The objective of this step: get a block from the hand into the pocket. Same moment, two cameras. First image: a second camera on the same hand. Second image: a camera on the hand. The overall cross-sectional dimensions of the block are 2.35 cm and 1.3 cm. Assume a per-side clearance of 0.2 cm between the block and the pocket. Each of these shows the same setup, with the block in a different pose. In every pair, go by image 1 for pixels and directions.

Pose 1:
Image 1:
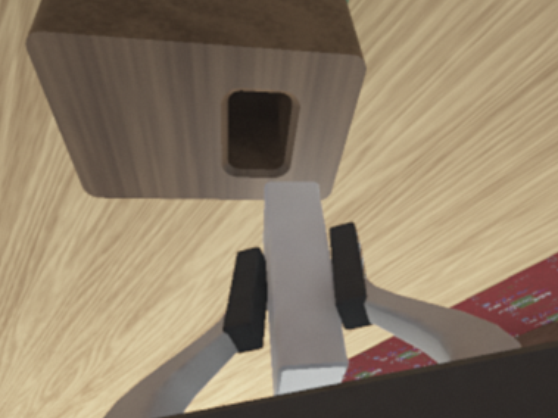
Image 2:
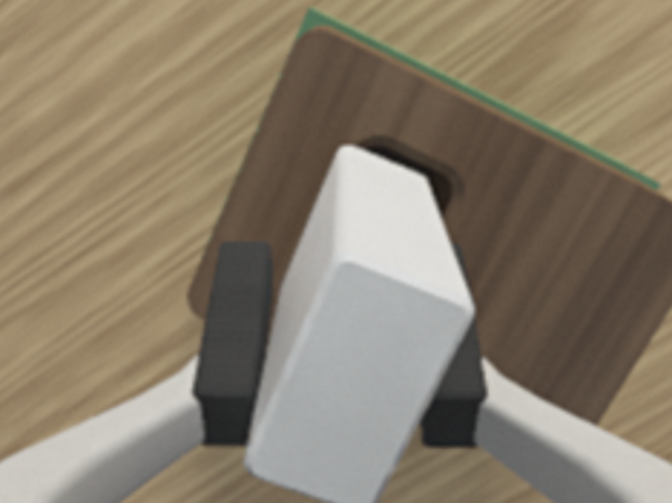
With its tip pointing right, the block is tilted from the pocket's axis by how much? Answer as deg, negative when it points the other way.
0

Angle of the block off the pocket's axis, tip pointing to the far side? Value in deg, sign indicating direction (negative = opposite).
+2

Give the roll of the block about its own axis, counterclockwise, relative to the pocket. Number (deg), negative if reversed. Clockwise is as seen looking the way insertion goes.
+2

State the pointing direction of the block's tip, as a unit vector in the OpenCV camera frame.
[-0.10, -0.83, 0.55]

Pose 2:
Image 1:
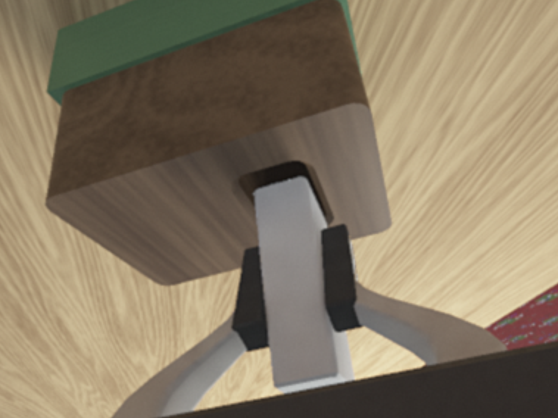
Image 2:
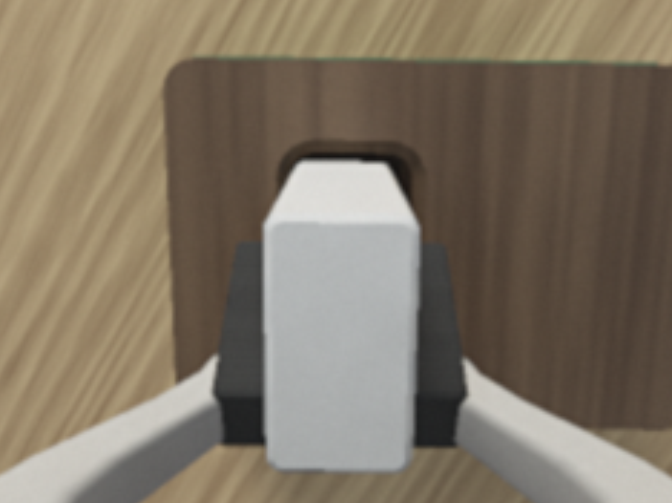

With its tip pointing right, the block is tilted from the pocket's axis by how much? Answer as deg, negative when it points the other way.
0

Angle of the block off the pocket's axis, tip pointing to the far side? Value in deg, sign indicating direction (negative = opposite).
0

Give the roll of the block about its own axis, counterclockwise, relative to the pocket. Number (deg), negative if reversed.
0

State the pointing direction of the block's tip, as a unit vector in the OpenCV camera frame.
[-0.13, -0.88, 0.45]

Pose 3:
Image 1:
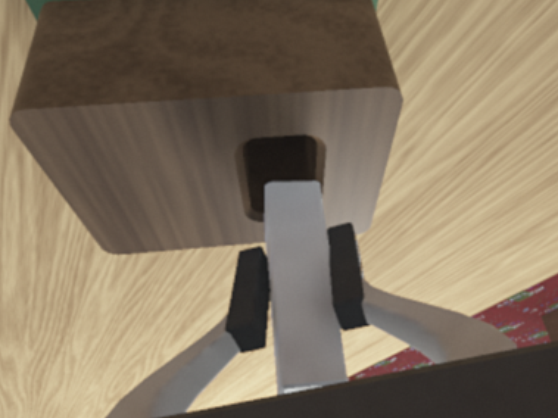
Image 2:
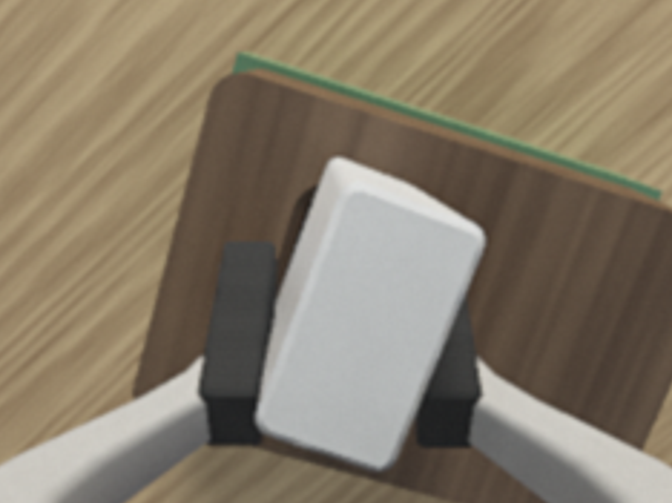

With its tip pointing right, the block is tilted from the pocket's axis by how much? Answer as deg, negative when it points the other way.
+1

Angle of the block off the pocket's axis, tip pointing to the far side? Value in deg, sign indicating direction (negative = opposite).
-4

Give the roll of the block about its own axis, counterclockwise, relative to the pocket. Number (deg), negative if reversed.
-4

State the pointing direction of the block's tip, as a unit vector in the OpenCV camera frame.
[-0.10, -0.91, 0.40]

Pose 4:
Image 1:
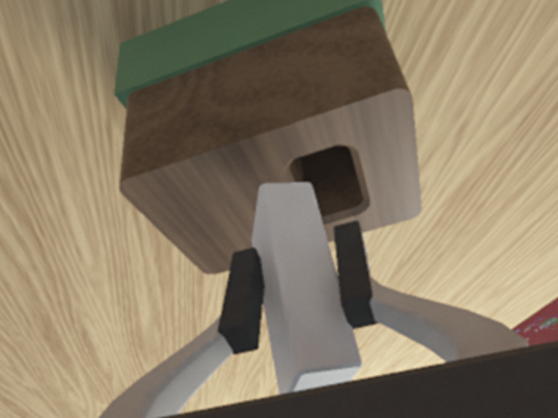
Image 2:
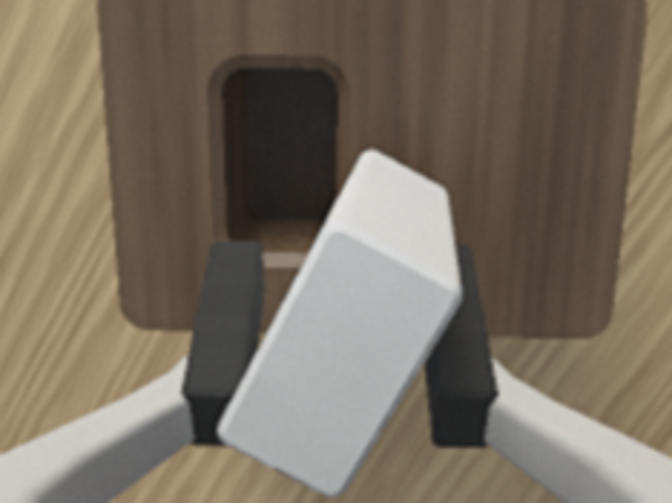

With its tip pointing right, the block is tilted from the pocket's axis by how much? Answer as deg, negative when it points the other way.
-3

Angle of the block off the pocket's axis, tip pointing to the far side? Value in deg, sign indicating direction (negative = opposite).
0

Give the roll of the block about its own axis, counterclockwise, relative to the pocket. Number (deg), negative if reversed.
-27

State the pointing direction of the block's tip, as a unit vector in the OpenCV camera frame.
[-0.20, -0.84, 0.51]
